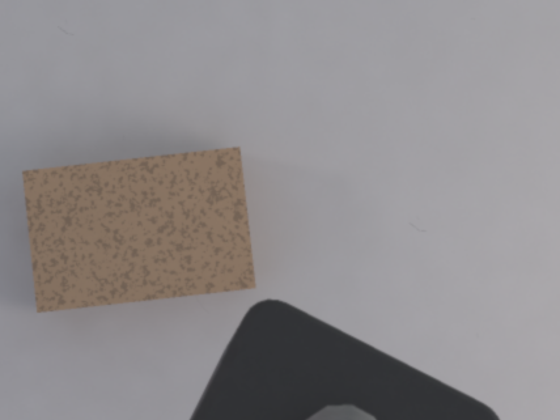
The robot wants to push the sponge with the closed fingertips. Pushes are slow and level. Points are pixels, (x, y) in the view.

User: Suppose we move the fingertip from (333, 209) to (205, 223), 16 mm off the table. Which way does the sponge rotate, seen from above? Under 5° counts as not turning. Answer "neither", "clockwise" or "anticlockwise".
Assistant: neither

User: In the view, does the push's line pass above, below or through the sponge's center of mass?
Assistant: Through it

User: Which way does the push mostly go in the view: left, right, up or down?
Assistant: left
